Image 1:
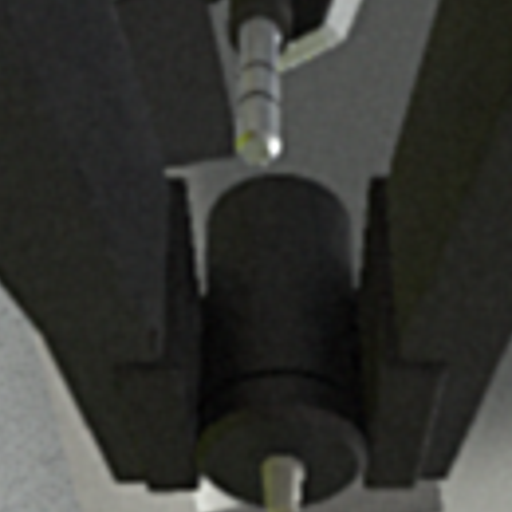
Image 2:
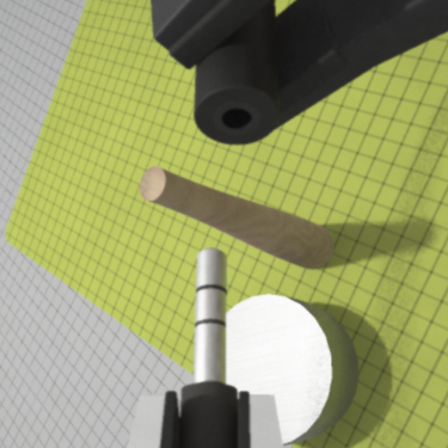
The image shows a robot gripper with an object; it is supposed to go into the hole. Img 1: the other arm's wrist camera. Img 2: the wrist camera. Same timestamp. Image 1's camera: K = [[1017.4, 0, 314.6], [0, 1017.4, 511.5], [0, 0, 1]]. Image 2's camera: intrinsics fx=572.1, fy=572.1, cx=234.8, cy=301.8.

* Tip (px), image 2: (212,252)
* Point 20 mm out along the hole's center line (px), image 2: (236,196)
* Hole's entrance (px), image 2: (236,118)
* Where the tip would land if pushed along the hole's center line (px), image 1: (256,286)
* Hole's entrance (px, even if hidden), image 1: (278,231)
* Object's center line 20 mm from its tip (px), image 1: (258,69)

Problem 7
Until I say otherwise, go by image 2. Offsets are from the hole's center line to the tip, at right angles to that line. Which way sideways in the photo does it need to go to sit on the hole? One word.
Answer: right
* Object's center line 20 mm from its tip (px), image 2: (210,341)
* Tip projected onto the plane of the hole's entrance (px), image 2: (213,144)

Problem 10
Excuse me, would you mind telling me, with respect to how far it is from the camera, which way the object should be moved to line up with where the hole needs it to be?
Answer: Nearer the camera
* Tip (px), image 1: (257,151)

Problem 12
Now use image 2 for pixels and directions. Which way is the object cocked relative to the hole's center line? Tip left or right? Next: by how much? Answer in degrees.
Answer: 0°
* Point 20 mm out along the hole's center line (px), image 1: (277,131)

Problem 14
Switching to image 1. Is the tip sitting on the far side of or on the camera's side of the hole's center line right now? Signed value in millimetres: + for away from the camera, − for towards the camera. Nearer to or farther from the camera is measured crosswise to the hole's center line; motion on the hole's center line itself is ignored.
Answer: +9.8

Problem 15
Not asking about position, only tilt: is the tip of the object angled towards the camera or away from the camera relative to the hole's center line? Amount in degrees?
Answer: 1° away
